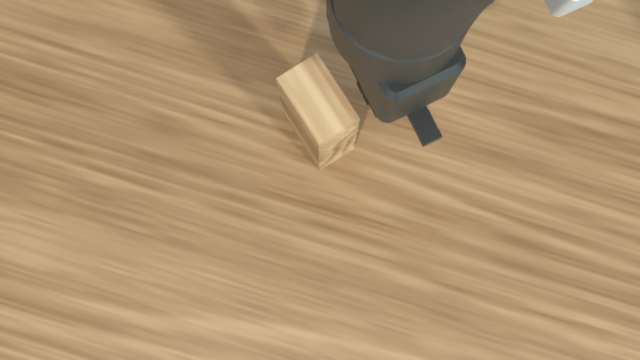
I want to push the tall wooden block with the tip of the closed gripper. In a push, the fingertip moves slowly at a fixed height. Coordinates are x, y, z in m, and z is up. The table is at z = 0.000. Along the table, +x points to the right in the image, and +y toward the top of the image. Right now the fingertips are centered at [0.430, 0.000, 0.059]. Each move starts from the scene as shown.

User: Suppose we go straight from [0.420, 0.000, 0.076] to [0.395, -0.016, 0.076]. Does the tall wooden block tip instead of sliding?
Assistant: Yes

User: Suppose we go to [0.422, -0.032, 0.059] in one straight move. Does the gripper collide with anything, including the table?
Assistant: Yes.

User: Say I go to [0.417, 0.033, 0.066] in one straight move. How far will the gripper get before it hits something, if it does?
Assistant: All the way

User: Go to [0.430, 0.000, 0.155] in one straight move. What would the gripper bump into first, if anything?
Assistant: Nothing
